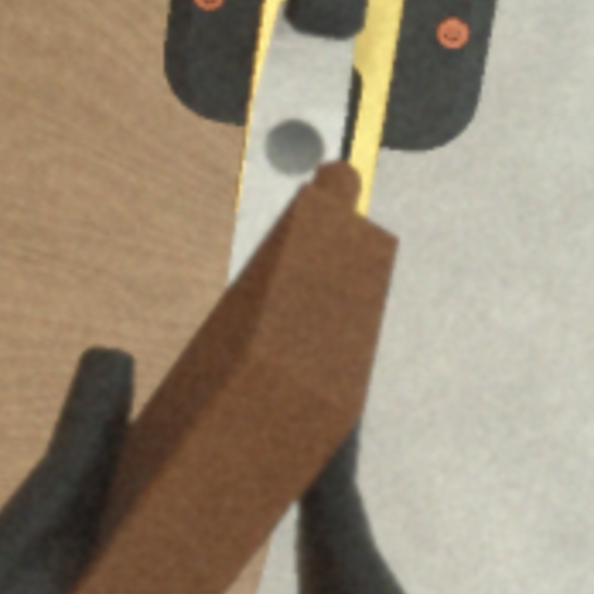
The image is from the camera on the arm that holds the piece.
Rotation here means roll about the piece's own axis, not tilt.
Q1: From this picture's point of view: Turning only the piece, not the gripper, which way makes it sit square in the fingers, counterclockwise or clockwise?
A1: Counterclockwise
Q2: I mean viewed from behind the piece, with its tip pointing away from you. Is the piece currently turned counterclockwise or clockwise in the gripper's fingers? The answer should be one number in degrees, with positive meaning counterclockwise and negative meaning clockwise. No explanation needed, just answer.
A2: -29
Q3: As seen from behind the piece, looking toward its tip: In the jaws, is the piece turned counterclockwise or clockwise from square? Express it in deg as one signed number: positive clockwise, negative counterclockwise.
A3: 29
